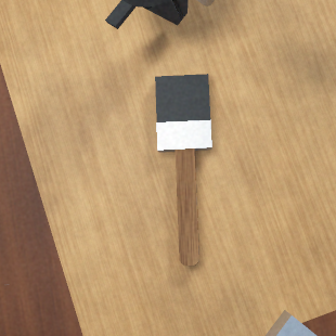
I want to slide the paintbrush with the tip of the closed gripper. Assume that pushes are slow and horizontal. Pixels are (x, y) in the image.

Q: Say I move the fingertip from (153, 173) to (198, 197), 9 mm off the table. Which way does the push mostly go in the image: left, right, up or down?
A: right

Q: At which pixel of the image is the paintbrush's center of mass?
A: (185, 148)

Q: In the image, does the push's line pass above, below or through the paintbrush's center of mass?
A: Below it

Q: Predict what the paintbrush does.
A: It slides, and turns counterclockwise by about 20° (seen from above).
